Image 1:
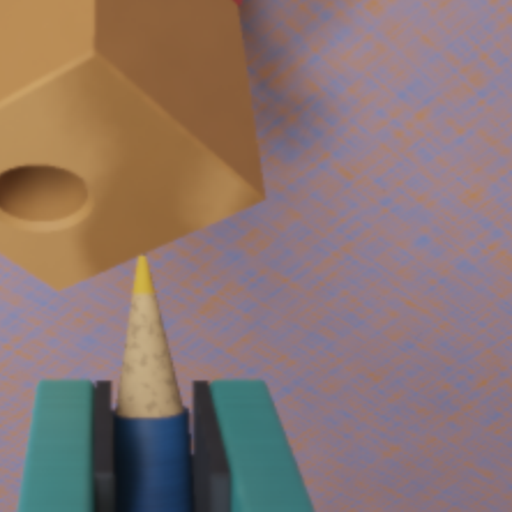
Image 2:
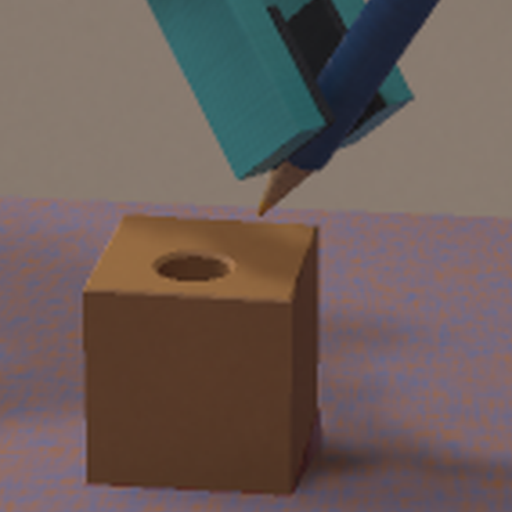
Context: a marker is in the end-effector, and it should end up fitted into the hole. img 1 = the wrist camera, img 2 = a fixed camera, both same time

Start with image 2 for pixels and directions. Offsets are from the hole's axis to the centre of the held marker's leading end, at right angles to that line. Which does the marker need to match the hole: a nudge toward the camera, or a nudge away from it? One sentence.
It needs a nudge toward the camera.
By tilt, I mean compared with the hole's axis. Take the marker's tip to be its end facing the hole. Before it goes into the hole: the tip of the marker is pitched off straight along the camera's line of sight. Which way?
Away from the lens
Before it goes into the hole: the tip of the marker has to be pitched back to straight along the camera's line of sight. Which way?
Toward the lens
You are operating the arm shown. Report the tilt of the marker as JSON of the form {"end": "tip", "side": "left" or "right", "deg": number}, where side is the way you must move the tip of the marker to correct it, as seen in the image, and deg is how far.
{"end": "tip", "side": "right", "deg": 24}
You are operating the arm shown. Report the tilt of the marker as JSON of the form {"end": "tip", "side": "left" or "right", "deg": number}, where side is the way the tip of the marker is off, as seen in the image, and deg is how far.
{"end": "tip", "side": "left", "deg": 24}
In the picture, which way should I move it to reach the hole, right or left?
left
